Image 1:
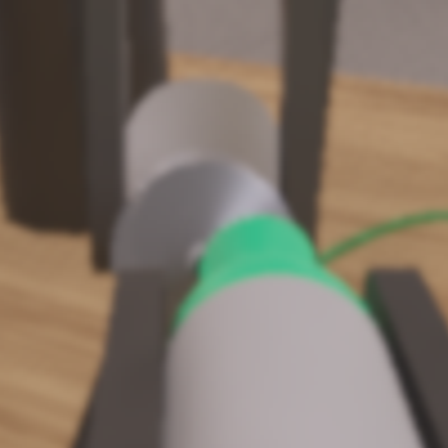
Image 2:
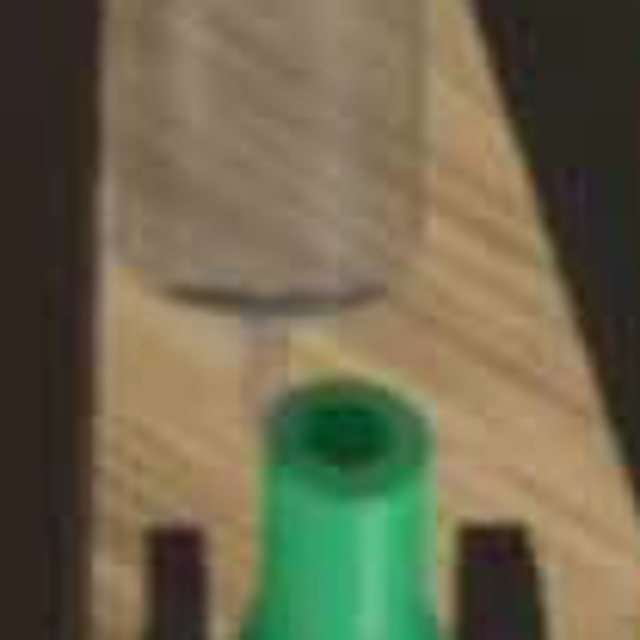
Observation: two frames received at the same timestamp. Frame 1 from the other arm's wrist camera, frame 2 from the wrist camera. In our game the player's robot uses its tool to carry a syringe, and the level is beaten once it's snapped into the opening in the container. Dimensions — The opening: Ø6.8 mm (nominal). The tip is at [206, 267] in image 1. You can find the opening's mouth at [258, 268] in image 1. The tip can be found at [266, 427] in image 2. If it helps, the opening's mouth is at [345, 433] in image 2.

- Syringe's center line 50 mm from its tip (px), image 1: [203, 230]
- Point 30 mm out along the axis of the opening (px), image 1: [247, 195]
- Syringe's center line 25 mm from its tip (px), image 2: [266, 93]
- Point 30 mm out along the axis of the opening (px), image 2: [353, 73]
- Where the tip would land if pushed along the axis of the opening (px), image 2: [266, 433]
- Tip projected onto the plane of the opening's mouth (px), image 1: [206, 268]

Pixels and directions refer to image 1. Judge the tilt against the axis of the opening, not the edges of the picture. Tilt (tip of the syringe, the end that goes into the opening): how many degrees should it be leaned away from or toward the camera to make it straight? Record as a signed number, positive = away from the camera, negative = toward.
12°

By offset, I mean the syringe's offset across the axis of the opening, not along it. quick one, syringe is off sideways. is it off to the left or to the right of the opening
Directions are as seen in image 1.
to the left

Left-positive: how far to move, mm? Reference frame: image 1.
-5.8 mm
